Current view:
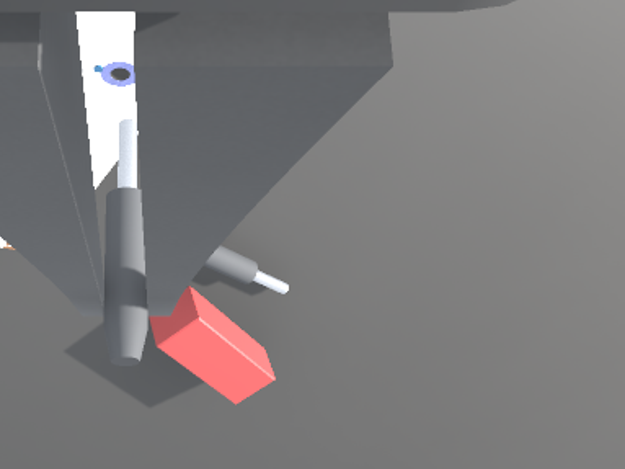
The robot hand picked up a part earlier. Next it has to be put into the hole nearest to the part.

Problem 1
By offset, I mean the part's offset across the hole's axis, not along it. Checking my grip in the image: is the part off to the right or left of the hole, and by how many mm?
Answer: Right, 1.8 mm

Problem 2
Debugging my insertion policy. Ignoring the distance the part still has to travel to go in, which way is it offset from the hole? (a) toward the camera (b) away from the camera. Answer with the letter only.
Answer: b

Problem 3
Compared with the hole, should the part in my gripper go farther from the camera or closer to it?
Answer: It should go closer to the camera.
